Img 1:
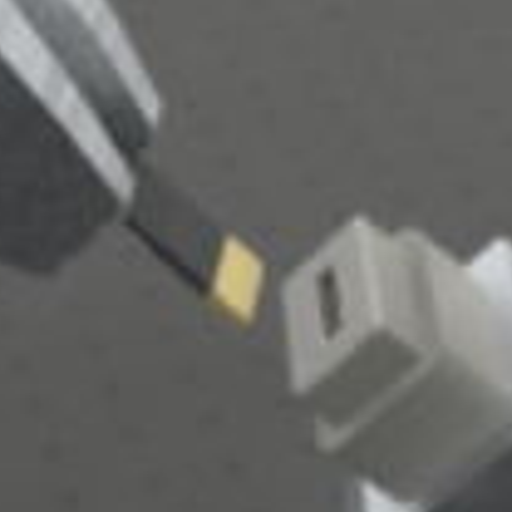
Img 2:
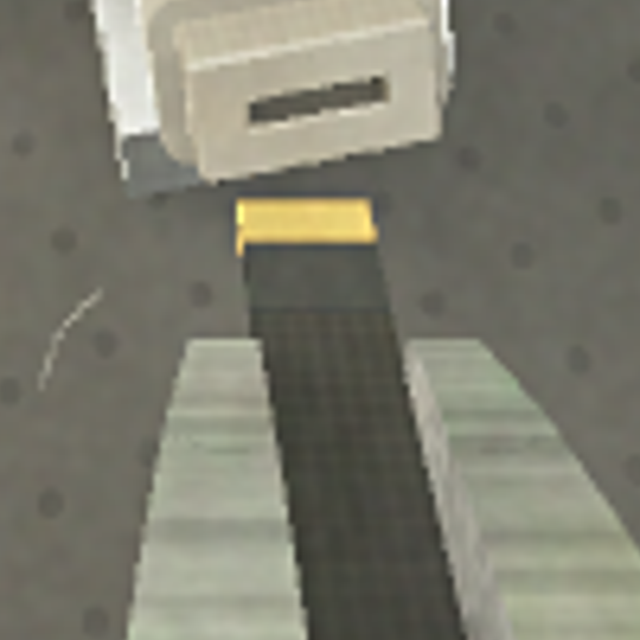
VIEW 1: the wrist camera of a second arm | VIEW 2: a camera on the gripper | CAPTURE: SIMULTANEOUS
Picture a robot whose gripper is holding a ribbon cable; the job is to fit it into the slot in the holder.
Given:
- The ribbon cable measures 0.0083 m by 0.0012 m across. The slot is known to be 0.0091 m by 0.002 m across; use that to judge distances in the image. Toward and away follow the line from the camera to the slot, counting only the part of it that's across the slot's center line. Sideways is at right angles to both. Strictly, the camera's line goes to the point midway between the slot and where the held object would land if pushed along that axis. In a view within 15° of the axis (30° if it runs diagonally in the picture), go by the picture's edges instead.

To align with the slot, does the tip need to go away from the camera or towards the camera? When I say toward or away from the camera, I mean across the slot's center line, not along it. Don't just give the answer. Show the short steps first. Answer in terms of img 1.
Img 1: tip at (250, 297), slot at (326, 302)
Img 2: tip at (301, 207), slot at (318, 104)
Let g be the gap along the axis, d the offset away from img 1's camera, and s the offset downward in img 1
s ≈ 3.4 mm
In img 1 it looks 5.2 mm out along the axis: 0.9 g + 0.44 d = 5.2
In img 2 it looks -3.5 mm across the axis (right is positive): -0.98 d + 0.17 s = -3.5
Solving: g = 3.7 mm, d = 4.2 mm
Answer: Towards
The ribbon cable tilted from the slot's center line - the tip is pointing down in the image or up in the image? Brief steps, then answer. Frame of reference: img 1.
Tip at (250, 297)
10 mm back along its center line: (164, 218)
If it were straight, that would be at (161, 228)
The difference has a component of 9.4 px up in the image
At about 12.51 px/mm, that's 9.4 / 12.51 = 0.8 mm
Its rear end leans asin(0.8 / 10) = 5° that way, so its tip points down in the image
Answer: Down
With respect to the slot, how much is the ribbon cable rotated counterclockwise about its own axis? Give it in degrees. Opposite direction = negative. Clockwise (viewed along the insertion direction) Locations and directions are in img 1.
-8
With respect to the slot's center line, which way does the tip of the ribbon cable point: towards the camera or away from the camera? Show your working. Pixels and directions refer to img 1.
If it were straight, the ribbon cable would be seen about 66° from end-on
It's seen about 71° from end-on
Its rear end leans 71 - 66 = 5° away from the camera, so its tip points towards the camera
Answer: Towards
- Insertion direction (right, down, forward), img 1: [0.76, 0.50, 0.41]
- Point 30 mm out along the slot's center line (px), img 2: (469, 478)
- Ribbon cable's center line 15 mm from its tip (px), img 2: (331, 384)
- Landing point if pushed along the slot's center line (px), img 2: (288, 170)
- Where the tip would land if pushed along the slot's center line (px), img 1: (283, 322)
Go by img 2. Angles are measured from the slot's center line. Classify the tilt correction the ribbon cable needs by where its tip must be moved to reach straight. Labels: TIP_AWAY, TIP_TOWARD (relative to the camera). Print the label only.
TIP_TOWARD
